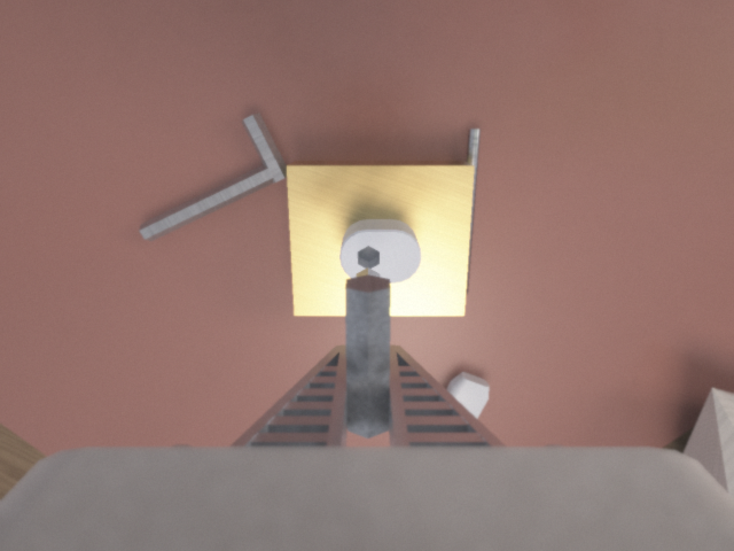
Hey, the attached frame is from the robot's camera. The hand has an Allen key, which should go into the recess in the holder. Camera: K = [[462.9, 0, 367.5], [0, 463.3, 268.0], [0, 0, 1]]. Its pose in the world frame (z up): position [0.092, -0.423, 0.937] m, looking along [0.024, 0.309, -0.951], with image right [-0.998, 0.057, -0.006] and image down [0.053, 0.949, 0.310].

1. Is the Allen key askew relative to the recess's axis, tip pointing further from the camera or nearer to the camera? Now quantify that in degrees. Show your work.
Tip at [368, 279]
50 mm back along its center line: [368, 364]
If it were straight, that would be at [366, 363]
The difference has a component of 1.2 px further from the camera
At about 4.43 px/mm, that's 1.2 / 4.43 = 0.3 mm
Its tail end leans asin(0.3 / 50) = 0° that way
So: 0 degrees
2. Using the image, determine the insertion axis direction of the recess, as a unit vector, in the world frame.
[0.00, 0.00, -1.00]
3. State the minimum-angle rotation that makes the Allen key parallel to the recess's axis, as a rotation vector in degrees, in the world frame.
[0, 0, 0]
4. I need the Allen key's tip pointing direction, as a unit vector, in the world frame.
[0.01, -0.01, -1.00]
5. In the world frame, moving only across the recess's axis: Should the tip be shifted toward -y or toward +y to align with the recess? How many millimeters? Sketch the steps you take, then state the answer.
Move to the right ≈ 0.1 mm, along [-1.00, 0.07, 0.00]
Move further from the camera ≈ -0.1 mm, along [0.07, 1.00, 0.00]
y: 0.1 × 0.07 + -0.1 × 1.0 = -0.1 mm
So: -y, 0.1 mm
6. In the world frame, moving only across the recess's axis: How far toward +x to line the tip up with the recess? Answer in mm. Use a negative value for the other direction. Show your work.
Move to the right ≈ 0.1 mm, along [-1.00, 0.07, 0.00]
Move further from the camera ≈ -0.1 mm, along [0.07, 1.00, 0.00]
x: 0.1 × -1.0 + -0.1 × 0.07 = -0.1 mm
So: -0.1
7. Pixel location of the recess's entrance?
[368, 257]
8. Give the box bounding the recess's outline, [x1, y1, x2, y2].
[357, 246, 379, 269]
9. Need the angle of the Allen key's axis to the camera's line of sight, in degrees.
20 degrees
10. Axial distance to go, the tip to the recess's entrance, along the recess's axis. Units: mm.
22.4 mm
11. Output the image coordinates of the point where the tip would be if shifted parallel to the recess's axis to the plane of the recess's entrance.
[368, 258]
